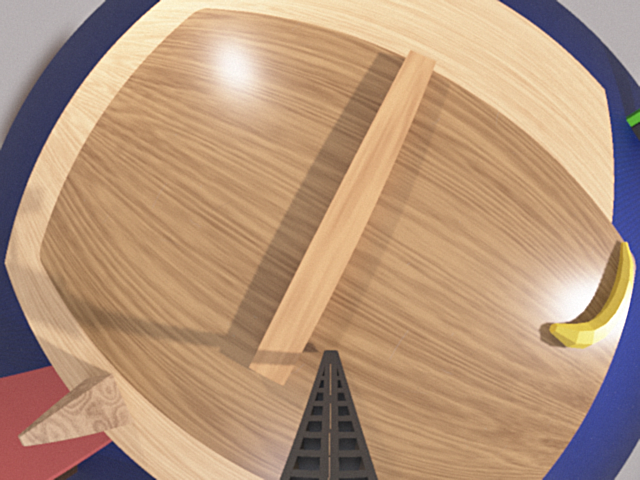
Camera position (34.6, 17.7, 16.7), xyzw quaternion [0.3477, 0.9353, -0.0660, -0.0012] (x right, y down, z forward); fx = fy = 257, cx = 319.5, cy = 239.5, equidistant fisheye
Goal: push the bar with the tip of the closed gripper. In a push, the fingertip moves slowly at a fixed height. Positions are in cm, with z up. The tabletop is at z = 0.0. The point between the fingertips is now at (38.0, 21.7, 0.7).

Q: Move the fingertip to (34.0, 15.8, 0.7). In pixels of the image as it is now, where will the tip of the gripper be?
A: (318, 243)

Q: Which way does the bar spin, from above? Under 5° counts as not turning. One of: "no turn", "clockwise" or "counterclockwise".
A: clockwise

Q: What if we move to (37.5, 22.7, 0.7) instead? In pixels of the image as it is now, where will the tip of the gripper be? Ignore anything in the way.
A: (347, 360)
